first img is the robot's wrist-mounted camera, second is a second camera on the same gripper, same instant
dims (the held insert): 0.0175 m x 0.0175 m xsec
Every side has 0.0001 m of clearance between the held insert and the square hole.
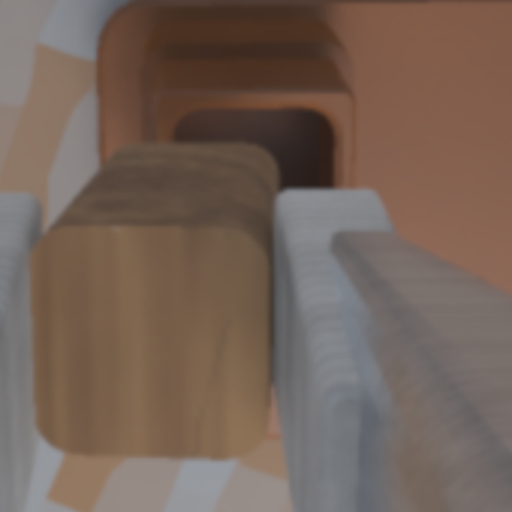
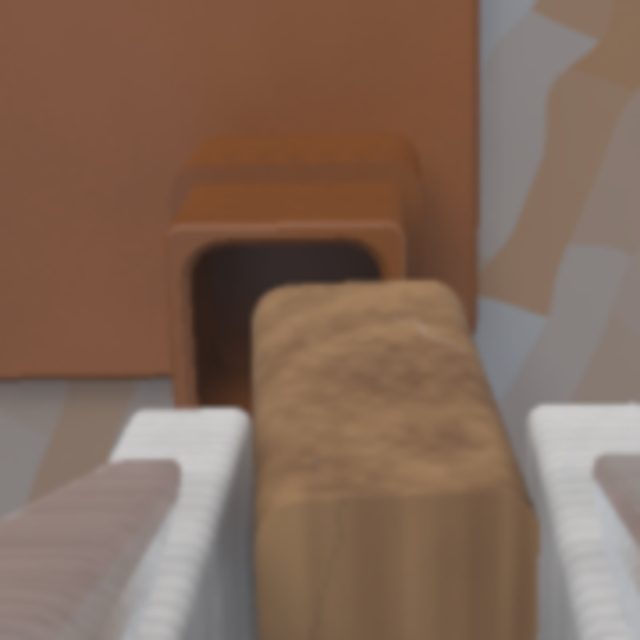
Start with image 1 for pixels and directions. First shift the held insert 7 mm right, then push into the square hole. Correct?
Not yet. Tilt the held insert's tail end 4° right and 5° farther from the camera, pivoting on its tip. Then make that move, and slide it straight in.
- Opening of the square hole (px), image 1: (253, 188)
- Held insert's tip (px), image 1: (190, 229)
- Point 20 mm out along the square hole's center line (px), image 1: (263, 244)
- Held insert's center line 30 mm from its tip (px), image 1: (160, 311)
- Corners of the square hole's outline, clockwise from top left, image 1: (172, 110), (336, 108), (333, 264), (173, 265)
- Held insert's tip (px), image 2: (359, 381)
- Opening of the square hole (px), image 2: (287, 340)
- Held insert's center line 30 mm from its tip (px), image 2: (388, 554)
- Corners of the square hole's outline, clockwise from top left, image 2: (186, 248), (381, 245), (384, 429), (197, 431)
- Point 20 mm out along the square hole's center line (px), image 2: (272, 411)
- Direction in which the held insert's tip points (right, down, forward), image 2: [-0.06, -0.40, 0.92]
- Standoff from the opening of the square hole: 14 mm
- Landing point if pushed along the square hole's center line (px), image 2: (362, 335)
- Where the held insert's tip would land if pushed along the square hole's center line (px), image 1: (190, 192)
